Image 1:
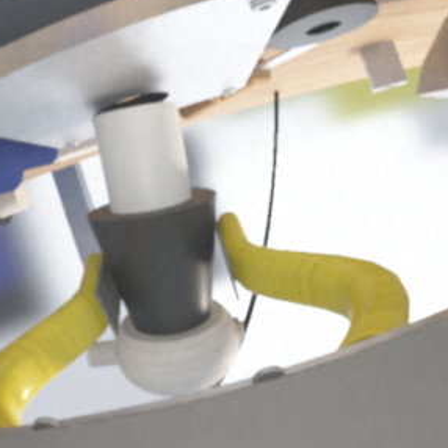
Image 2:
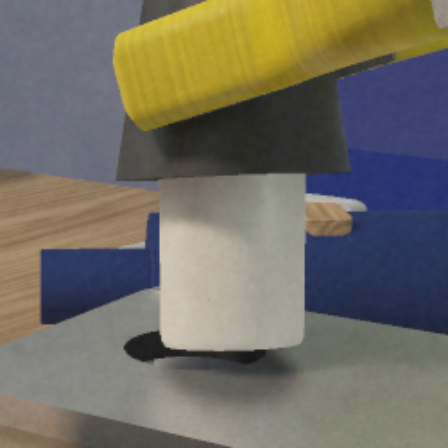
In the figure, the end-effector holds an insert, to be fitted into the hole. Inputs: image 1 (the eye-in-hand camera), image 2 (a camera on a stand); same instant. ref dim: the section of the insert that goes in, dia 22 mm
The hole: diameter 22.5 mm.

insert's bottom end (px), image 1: (133, 108)
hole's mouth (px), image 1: (130, 107)
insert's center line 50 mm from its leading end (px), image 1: (167, 288)
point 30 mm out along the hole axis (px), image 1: (164, 209)
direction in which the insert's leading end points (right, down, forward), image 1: [-0.18, -0.95, -0.26]
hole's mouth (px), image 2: (194, 348)
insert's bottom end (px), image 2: (232, 343)
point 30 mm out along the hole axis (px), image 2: (202, 155)
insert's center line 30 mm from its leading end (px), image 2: (231, 143)
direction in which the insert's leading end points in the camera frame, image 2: [0.03, 0.97, 0.23]
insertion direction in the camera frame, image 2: [0.01, 0.91, 0.42]
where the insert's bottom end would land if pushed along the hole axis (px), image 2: (231, 357)
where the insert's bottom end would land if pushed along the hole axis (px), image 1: (130, 101)

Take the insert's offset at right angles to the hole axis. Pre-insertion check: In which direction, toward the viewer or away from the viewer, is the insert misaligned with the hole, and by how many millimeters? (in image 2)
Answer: Toward the viewer, 5 mm

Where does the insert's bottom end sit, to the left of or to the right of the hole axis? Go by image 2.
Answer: right

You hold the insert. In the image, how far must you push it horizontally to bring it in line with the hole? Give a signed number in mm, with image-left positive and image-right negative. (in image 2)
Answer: +6 mm

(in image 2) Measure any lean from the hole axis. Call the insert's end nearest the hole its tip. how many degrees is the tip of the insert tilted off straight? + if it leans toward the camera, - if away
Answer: +11°

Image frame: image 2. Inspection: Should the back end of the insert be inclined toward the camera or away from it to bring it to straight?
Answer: The back end should be inclined 11° toward the camera.

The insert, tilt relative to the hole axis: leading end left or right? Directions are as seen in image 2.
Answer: right

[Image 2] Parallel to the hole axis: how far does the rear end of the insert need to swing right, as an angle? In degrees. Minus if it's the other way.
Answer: 3
